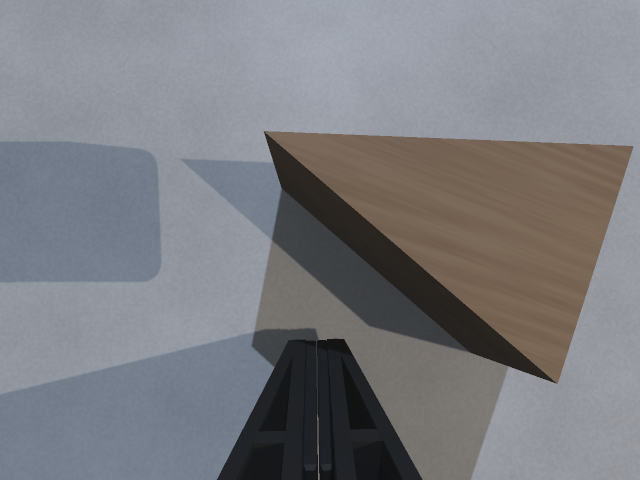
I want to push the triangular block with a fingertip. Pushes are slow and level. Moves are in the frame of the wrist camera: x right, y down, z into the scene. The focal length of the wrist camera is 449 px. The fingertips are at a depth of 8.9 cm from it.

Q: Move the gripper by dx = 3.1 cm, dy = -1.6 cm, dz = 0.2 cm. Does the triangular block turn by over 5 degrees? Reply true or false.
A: true

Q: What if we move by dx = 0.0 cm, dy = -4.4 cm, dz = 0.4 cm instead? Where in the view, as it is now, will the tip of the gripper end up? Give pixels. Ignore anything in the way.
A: (317, 151)

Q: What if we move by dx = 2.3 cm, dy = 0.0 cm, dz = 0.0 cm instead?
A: (433, 370)

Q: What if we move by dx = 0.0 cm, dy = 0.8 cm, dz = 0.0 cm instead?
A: (316, 412)
